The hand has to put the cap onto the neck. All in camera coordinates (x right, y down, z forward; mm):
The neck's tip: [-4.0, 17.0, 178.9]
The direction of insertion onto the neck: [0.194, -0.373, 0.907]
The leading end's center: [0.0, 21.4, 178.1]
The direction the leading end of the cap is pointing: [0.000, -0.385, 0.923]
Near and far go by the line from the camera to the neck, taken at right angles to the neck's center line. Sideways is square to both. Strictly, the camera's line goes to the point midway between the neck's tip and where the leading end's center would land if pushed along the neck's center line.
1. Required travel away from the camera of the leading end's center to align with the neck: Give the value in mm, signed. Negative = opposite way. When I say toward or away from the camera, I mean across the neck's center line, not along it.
-2.0

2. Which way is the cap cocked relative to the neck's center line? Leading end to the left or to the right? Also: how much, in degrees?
11° left

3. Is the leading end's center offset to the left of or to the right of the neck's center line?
right
